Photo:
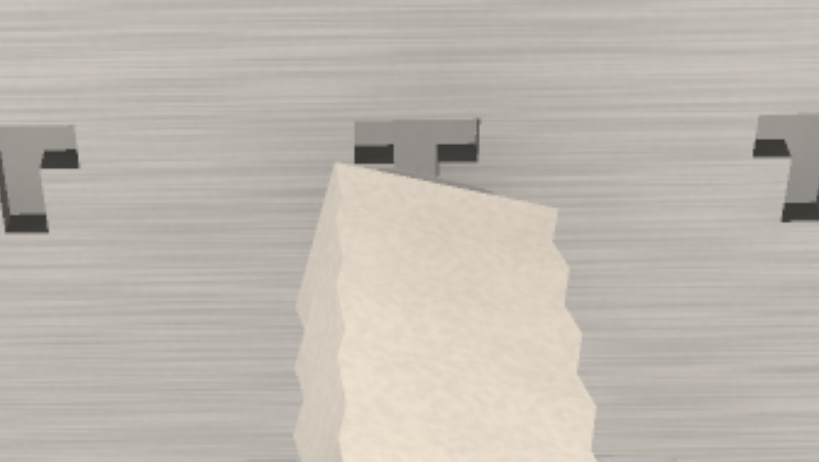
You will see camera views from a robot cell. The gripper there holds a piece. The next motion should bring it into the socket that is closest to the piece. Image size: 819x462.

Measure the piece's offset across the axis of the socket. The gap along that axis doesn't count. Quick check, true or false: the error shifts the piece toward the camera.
False
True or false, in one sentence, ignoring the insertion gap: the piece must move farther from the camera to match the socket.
False, it must not move farther from the camera.
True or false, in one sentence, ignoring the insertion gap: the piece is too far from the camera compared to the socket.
True, it is too far from the camera.
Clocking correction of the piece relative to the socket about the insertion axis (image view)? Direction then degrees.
CCW 14 deg
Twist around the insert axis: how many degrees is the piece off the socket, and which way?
14°, clockwise
